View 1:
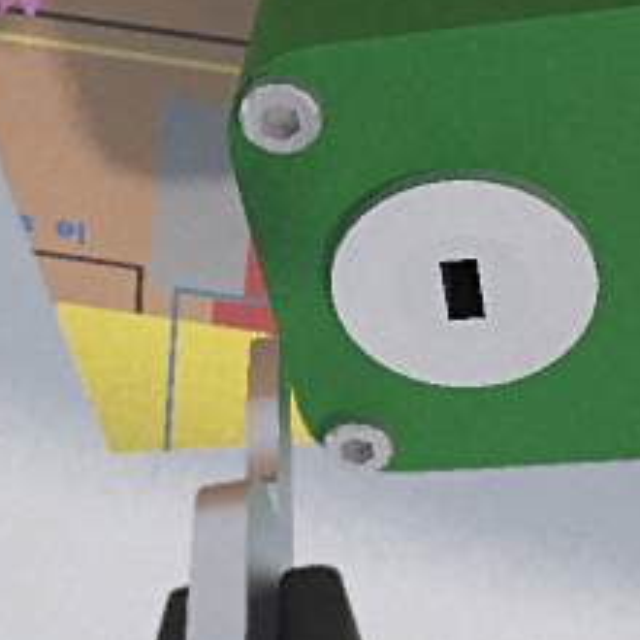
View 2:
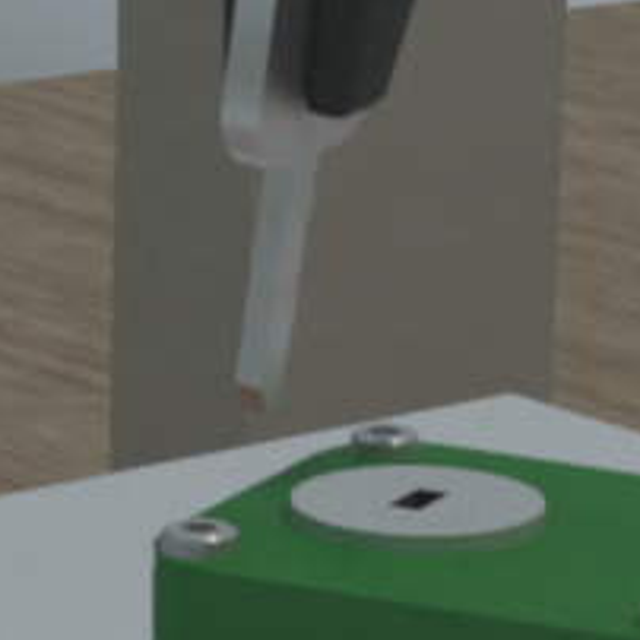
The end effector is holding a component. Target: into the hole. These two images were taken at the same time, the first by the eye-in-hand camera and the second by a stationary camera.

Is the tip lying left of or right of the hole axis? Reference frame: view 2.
left
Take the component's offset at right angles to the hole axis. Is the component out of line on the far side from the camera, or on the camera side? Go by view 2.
On the far side from the camera, 7.9 mm.
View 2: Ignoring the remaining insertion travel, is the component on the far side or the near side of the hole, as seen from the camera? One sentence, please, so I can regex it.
It is on the far side.
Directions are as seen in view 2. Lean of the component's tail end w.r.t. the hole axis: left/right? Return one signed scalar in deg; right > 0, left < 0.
6.2
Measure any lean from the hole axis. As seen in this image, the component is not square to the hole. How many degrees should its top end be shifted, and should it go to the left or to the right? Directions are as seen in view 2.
6.2 degrees, to the left
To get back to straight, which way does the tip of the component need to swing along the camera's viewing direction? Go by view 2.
Toward the camera
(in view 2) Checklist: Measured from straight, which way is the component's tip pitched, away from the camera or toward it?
The tip is pitched 3.6° away from the camera.
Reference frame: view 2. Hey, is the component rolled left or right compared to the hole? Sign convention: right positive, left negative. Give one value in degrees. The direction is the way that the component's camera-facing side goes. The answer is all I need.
1.7
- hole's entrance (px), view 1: [462, 289]
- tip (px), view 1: [267, 344]
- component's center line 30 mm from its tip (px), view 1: [267, 611]
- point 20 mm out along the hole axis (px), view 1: [455, 448]
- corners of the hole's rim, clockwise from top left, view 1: [439, 261], [477, 257], [485, 317], [448, 320]
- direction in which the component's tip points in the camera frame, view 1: [0.00, -0.66, 0.75]
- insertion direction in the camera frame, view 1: [0.12, -0.67, 0.73]
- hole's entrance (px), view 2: [418, 499]
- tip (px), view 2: [258, 408]
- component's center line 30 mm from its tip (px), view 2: [301, 101]
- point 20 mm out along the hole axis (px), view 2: [425, 290]
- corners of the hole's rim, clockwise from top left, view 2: [386, 506], [417, 488], [450, 493], [419, 511]
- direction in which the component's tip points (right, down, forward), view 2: [-0.17, 0.94, 0.28]
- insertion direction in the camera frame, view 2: [-0.06, 0.97, 0.24]
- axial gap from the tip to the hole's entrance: 6.3 mm
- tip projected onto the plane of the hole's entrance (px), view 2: [257, 472]
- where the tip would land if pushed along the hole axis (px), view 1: [276, 299]
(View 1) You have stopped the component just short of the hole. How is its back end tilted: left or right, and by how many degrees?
Right, 7.1°
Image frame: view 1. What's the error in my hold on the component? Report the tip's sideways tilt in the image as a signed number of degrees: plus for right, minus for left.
-7.1°
